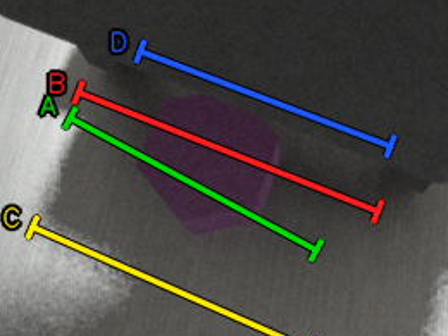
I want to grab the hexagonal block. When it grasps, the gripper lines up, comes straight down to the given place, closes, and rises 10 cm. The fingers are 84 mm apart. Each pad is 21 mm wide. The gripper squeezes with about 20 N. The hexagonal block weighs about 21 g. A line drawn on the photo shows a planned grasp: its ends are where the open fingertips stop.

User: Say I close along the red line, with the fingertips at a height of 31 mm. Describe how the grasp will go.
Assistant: The fingers miss it, and close on air.
